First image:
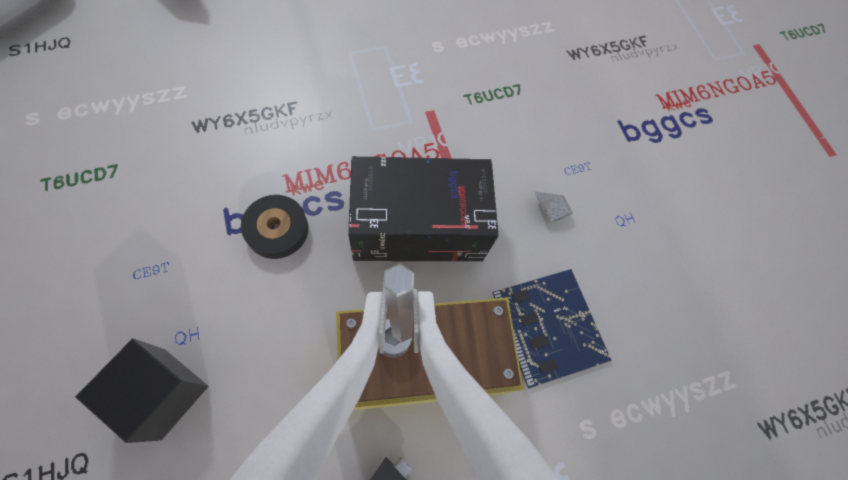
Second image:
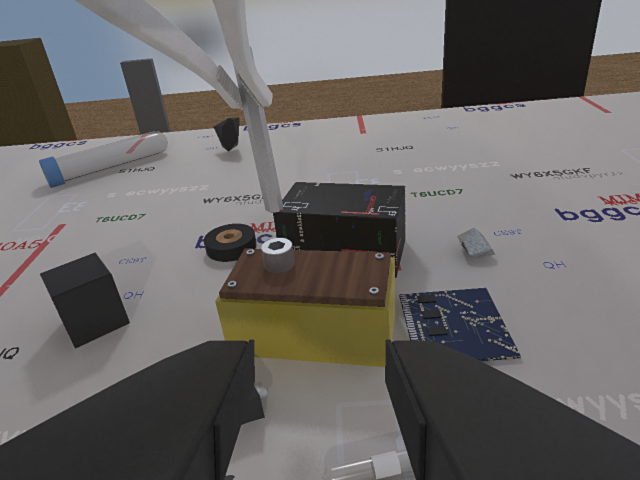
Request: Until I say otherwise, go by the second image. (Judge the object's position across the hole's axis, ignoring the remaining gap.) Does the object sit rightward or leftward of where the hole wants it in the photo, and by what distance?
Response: Rightward, 1.9 mm
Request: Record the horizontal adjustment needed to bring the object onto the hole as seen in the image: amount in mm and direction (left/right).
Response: 1.9 mm left
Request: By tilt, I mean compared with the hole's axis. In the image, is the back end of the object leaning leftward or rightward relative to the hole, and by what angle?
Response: Leftward, 3°
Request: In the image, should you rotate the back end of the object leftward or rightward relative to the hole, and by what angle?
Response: Rightward, 3°
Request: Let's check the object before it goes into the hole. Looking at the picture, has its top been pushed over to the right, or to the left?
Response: Left
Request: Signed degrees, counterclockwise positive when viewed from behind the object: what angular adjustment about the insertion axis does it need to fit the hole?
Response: +10
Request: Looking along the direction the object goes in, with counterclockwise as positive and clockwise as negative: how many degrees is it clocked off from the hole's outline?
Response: -10°
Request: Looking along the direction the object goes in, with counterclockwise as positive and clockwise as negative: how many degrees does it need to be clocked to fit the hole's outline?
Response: 10°
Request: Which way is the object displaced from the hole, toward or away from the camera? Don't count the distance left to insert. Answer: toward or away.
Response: toward
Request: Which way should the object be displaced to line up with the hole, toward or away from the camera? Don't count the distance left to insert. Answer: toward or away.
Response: away
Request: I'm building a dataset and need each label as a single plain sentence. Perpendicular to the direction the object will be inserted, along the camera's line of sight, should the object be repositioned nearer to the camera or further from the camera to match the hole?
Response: It should be repositioned further from the camera.
